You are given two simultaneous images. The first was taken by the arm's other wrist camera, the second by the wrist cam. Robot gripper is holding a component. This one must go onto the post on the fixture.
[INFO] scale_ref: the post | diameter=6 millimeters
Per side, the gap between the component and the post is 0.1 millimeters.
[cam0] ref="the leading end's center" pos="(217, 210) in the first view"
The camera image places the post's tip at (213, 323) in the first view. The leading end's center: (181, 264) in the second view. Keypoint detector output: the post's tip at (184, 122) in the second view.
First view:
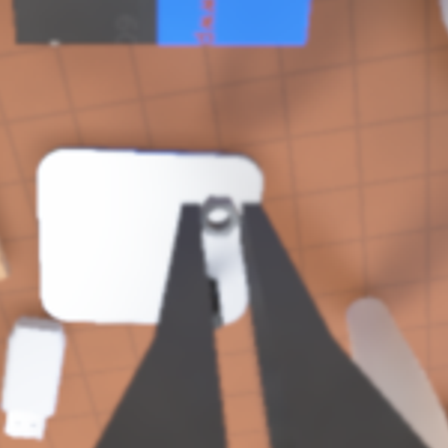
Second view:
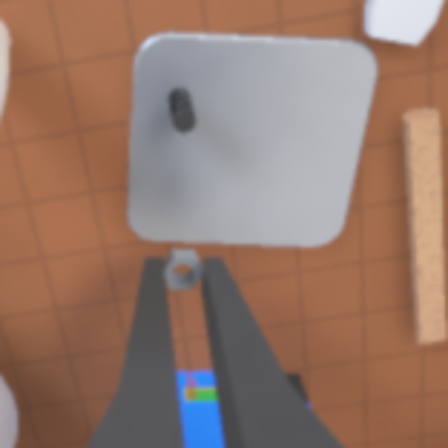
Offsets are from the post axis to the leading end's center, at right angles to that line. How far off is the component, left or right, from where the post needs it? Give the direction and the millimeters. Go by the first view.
4.6 mm right
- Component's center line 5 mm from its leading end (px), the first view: (219, 220)
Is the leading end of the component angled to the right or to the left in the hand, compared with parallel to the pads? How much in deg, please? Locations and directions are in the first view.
Can't tell exactly from this view: somewhere between 8.0 degrees left and 28.0 degrees right. I'd look again from closer, or from another side.
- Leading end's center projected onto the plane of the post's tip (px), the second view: (180, 260)
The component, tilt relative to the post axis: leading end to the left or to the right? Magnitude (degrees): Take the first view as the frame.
Hard to tell from this view: probably between 12.0 degrees left and 18.0 degrees right. I'd look again from closer, or from another side.
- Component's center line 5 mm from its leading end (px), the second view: (182, 274)
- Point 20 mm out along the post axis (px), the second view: (191, 154)
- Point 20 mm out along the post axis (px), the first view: (218, 372)
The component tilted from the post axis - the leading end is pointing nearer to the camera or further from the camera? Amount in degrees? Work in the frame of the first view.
Can't tell exactly from this view: somewhere between 18.0 degrees nearer and 12.0 degrees further. A closer look or another angle would help.
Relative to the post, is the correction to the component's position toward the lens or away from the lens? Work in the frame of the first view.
Away from the lens
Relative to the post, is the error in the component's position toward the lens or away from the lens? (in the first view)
Toward the lens
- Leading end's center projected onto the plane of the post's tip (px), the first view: (217, 206)
